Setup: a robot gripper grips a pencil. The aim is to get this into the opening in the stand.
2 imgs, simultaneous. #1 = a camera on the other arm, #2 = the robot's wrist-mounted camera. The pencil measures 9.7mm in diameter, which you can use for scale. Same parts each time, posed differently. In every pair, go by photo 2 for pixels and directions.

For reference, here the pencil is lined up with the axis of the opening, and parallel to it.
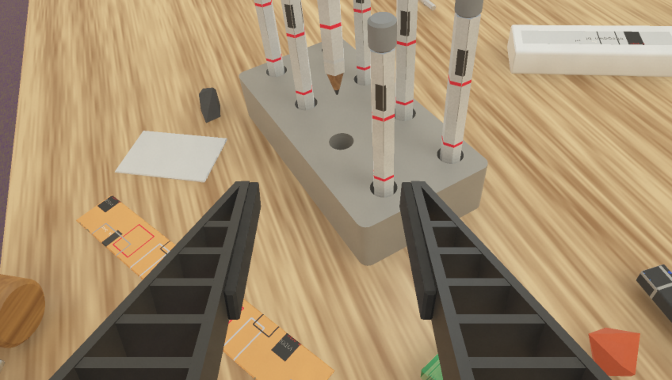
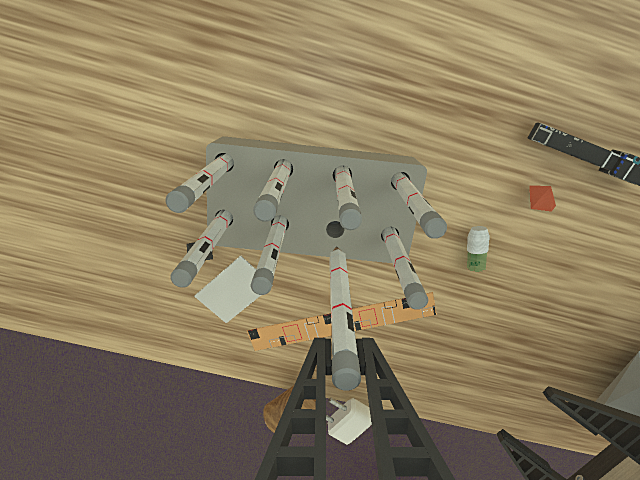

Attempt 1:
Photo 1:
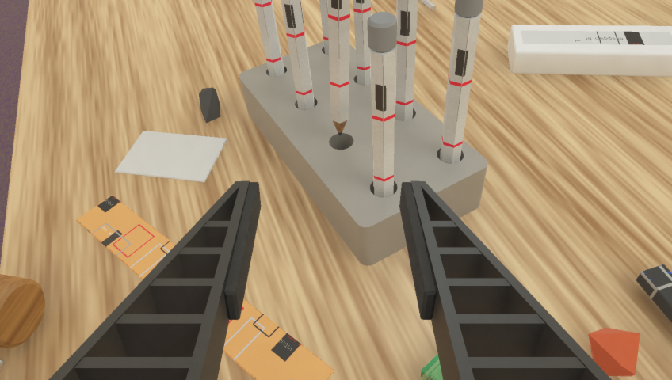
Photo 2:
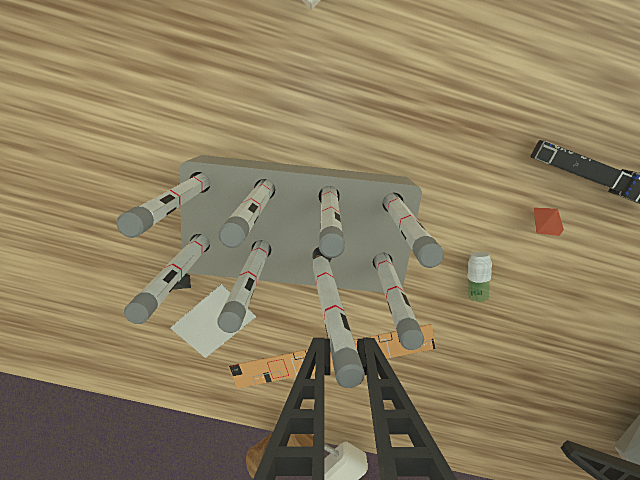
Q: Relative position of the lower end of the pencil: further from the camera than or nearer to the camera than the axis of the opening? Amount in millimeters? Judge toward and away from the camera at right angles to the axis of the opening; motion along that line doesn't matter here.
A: 1.1 mm nearer

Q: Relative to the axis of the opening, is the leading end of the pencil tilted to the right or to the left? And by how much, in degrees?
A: 7 degrees left
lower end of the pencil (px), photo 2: [318, 254]
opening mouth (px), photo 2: [322, 255]
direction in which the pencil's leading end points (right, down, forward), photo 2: [-0.11, -0.34, 0.93]

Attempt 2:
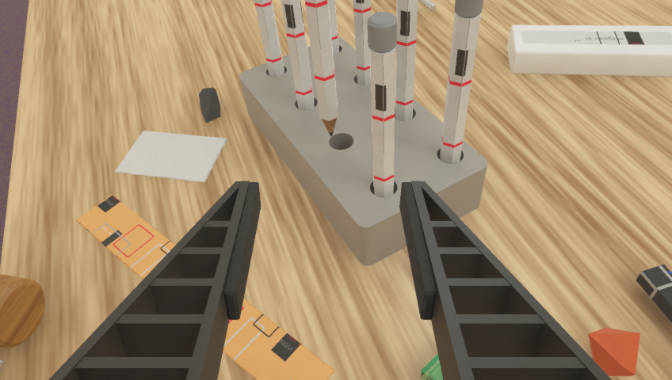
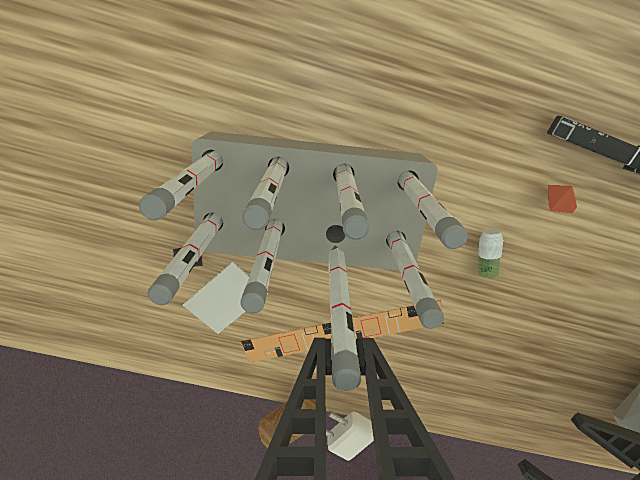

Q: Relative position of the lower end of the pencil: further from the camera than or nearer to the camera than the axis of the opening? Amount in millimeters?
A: 5.0 mm further

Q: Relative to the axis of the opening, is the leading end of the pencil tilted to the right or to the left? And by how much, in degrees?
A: 0 degrees
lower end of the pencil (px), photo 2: [335, 246]
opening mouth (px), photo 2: [335, 234]
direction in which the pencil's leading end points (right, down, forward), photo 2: [0.00, -0.41, 0.91]

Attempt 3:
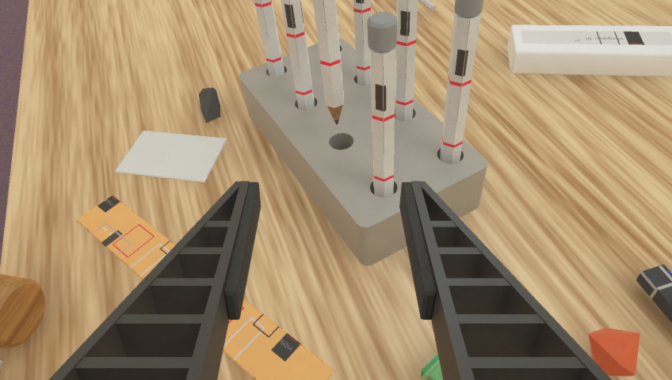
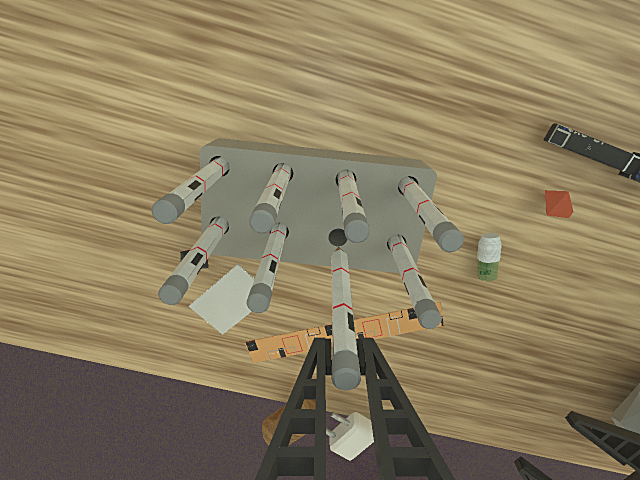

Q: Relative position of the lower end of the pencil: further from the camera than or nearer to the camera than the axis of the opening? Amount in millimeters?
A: 1.4 mm further

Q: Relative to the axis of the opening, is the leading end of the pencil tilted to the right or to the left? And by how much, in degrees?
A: 1 degree right
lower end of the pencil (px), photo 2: [338, 247]
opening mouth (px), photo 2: [338, 237]
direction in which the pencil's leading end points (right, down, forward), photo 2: [0.02, -0.39, 0.92]

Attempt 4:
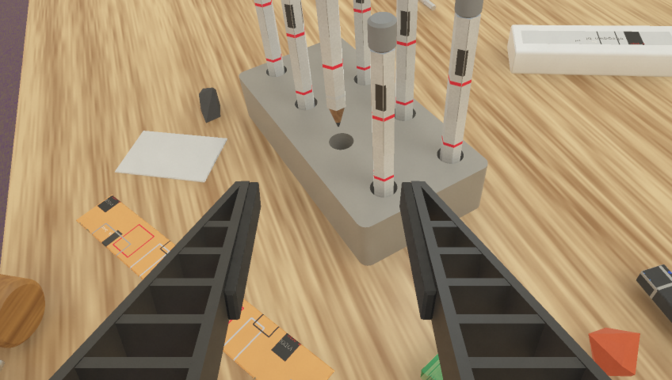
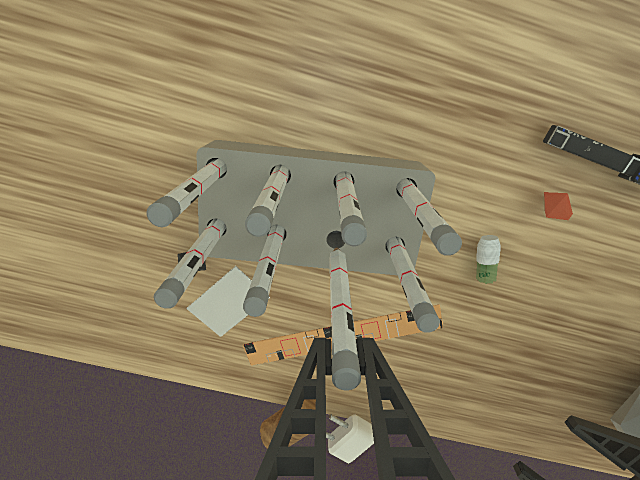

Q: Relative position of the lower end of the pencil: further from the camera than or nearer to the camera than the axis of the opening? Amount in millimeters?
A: 0.8 mm further

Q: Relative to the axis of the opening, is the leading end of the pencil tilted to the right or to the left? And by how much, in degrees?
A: 0 degrees
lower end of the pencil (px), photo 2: [336, 247]
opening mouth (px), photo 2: [336, 239]
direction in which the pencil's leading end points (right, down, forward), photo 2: [0.01, -0.39, 0.92]

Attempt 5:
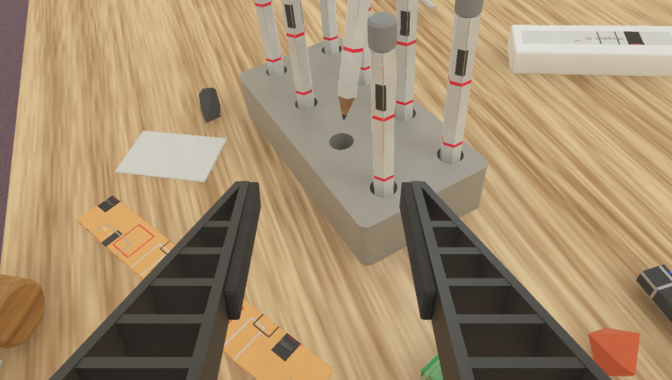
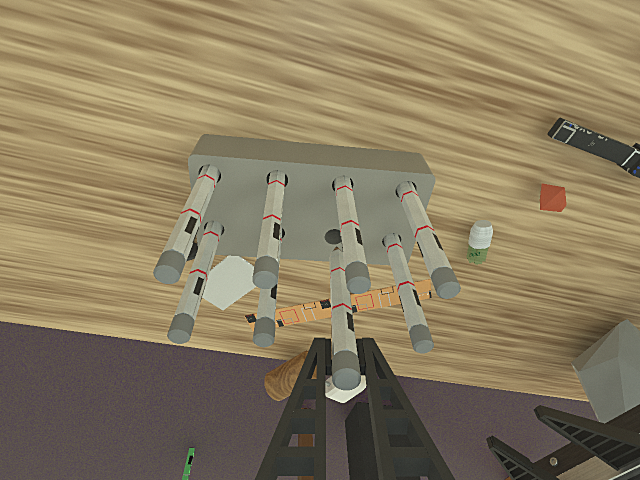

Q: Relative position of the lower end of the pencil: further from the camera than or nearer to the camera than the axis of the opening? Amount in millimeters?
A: 2.1 mm nearer

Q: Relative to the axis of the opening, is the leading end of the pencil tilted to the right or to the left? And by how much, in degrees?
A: 1 degree right
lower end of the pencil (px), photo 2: [336, 247]
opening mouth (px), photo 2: [334, 236]
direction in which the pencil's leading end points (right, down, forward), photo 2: [0.01, -0.40, 0.92]
